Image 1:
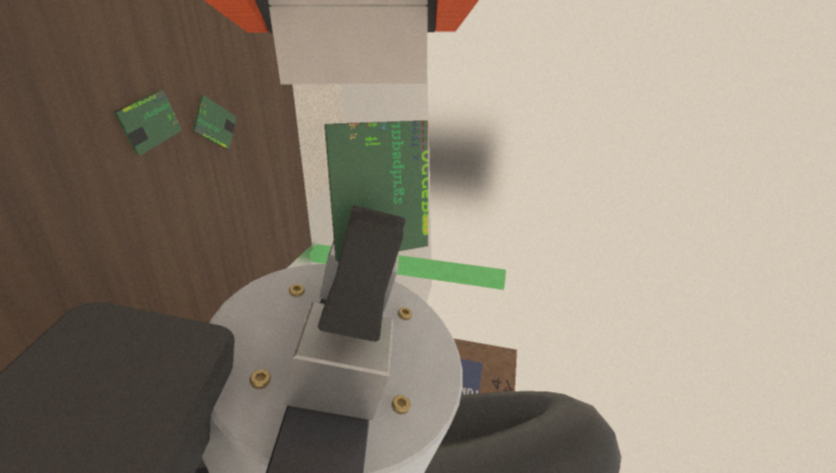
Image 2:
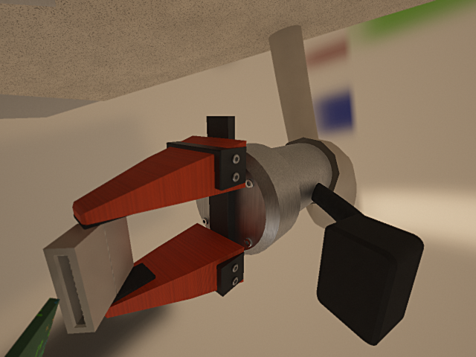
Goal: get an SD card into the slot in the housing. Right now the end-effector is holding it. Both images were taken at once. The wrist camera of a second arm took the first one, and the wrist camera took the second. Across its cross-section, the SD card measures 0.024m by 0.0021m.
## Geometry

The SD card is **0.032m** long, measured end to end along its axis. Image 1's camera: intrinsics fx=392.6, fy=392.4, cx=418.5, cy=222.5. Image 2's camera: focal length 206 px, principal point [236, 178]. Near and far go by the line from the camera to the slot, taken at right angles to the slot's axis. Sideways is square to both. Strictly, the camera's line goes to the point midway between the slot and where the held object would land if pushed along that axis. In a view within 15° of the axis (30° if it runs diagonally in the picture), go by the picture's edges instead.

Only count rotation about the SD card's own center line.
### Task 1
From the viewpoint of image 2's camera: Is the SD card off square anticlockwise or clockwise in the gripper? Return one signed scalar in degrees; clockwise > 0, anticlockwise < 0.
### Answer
24.0
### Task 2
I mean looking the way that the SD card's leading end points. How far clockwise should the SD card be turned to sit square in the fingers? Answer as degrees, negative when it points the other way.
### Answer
-24.0
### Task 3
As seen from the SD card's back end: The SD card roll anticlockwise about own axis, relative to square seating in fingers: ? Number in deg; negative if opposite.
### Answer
-24.0
